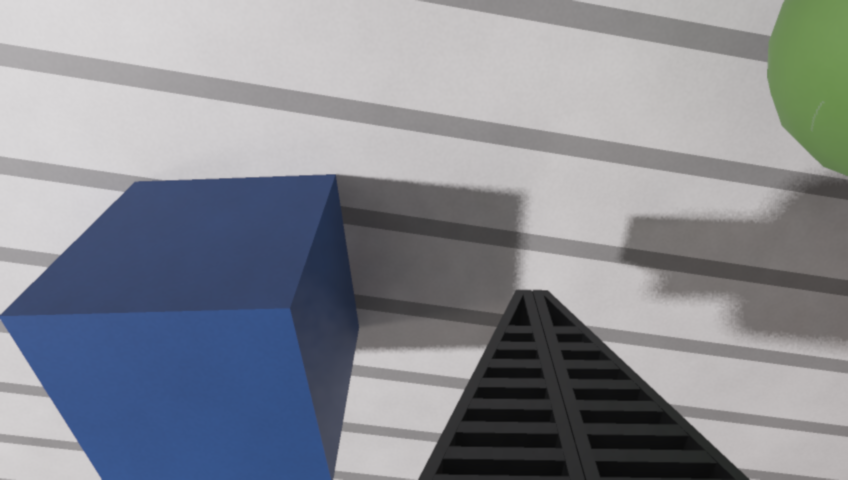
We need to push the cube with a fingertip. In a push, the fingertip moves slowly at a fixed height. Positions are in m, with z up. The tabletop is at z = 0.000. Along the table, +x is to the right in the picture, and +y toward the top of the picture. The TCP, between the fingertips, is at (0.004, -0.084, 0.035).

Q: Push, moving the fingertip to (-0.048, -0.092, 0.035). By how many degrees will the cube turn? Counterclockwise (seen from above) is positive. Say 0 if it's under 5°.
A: 0

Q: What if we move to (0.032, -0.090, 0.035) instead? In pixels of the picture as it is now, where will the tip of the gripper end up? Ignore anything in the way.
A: (654, 341)

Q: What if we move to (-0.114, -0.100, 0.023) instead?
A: (30, 329)

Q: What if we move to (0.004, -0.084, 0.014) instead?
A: (515, 256)

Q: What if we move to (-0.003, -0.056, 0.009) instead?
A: (492, 141)
